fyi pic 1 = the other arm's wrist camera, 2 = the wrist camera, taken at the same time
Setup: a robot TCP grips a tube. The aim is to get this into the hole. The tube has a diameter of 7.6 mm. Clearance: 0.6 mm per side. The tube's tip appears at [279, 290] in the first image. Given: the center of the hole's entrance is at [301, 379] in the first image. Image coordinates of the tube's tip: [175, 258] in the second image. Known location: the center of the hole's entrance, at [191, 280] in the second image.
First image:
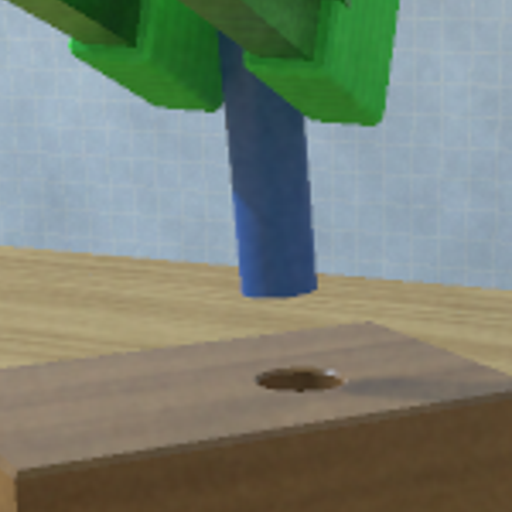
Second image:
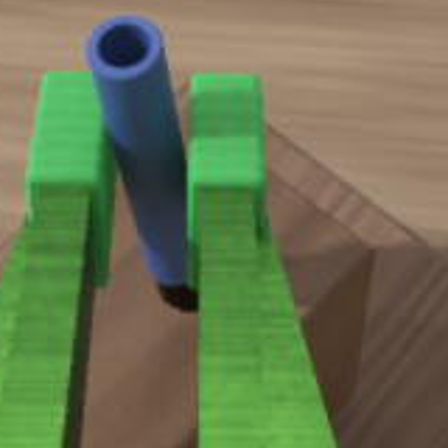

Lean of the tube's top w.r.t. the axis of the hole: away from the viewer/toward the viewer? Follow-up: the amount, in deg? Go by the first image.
Toward, 1°
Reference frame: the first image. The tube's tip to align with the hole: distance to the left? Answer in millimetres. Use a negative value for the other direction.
-2
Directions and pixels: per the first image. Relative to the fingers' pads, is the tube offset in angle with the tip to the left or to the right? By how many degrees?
Right, 6°
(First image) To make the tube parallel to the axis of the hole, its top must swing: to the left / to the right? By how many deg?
Right, 4°
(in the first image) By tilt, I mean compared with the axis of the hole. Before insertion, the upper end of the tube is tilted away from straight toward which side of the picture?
Left
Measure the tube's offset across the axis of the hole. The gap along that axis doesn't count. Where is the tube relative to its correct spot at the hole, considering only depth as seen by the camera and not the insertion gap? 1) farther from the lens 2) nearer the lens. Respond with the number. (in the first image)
2
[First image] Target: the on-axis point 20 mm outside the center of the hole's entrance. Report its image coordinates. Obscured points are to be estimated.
[297, 178]
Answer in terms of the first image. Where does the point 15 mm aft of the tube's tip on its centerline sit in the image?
[266, 133]
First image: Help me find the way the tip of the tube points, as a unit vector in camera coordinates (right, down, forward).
[0.06, 0.92, 0.40]
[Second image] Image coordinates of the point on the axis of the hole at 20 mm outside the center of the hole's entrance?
[184, 204]
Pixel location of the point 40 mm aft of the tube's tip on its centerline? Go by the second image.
[133, 84]
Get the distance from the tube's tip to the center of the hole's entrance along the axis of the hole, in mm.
9 mm
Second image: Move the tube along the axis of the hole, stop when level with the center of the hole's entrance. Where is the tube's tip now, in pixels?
[179, 291]
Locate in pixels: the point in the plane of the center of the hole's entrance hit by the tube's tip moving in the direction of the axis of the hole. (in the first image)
[281, 381]
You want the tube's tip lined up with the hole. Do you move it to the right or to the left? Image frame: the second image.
Right
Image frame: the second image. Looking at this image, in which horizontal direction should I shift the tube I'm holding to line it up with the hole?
To the right.
